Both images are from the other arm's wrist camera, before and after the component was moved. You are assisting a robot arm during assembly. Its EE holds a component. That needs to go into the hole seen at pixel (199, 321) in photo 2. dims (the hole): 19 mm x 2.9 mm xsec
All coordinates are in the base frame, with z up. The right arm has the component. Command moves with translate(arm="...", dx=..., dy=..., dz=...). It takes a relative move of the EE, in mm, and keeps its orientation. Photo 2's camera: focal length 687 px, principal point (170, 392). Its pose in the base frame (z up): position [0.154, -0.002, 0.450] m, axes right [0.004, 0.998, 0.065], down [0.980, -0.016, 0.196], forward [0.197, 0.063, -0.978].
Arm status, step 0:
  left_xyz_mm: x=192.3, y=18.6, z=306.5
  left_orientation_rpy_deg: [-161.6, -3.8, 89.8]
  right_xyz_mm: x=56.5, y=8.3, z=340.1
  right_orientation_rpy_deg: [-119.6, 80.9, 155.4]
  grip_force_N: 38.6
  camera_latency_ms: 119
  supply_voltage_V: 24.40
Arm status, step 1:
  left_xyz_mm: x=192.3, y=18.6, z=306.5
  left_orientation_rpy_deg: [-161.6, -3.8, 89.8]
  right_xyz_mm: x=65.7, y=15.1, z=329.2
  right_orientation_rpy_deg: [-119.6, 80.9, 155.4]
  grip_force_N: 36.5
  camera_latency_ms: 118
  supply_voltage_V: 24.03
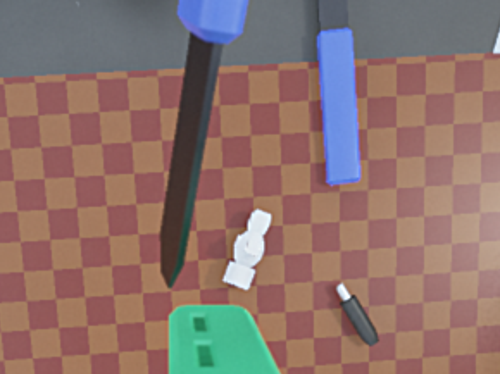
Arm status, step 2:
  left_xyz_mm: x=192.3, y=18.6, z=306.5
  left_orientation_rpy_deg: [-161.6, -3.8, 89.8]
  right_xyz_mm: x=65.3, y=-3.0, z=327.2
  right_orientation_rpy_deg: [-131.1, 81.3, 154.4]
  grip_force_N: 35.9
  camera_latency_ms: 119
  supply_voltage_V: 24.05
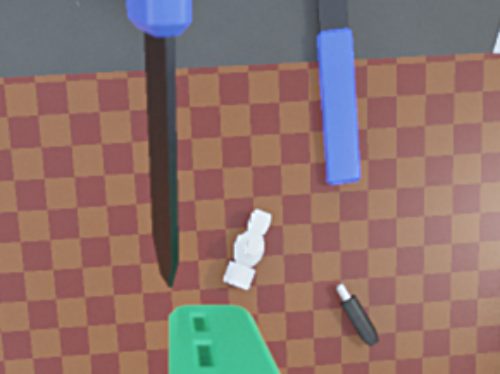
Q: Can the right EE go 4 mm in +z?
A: translate(arm="right", dx=0.0, dy=0.0, dz=4.0)
